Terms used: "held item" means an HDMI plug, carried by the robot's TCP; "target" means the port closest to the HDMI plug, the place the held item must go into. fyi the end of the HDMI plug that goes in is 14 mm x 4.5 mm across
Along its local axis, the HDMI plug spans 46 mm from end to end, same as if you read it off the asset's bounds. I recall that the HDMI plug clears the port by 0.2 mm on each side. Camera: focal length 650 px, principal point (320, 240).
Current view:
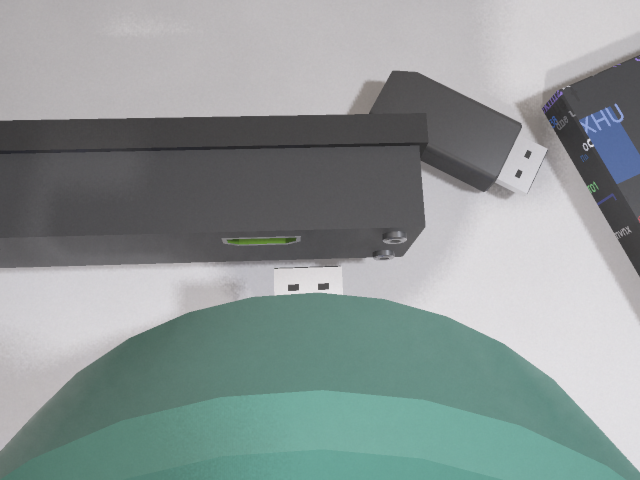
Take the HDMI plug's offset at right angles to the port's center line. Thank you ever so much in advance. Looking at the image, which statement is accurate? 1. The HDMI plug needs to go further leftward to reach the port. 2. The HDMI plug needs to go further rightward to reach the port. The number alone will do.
1
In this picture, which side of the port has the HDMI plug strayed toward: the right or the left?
It has strayed toward the right.
